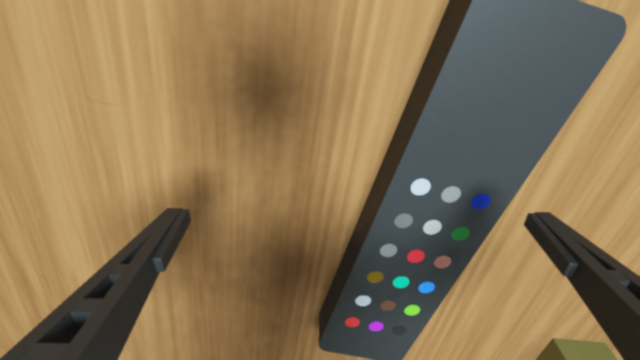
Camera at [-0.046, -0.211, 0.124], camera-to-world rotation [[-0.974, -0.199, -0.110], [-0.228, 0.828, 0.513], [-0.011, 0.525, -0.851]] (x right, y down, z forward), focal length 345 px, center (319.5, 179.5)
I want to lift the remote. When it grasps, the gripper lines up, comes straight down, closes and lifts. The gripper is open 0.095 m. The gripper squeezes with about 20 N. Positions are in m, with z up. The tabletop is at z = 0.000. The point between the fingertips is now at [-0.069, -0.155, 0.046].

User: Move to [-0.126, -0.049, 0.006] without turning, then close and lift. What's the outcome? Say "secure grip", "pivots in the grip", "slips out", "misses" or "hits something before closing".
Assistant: slips out

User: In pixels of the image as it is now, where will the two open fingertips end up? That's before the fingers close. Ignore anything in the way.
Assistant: [311, 338] and [482, 340]

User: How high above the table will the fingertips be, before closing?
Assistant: 0.006 m

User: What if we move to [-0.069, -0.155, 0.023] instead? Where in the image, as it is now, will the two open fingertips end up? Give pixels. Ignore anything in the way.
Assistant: [212, 174] and [492, 177]

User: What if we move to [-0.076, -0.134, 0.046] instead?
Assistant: [209, 268] and [510, 271]

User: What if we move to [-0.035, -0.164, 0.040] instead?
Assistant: [72, 152] and [417, 155]

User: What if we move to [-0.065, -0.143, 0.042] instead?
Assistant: [180, 234] and [486, 237]

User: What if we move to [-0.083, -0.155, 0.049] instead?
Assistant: [235, 230] and [574, 234]

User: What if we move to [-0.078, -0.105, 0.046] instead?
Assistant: [209, 325] and [472, 329]

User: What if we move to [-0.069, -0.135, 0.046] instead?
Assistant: [188, 261] and [492, 265]
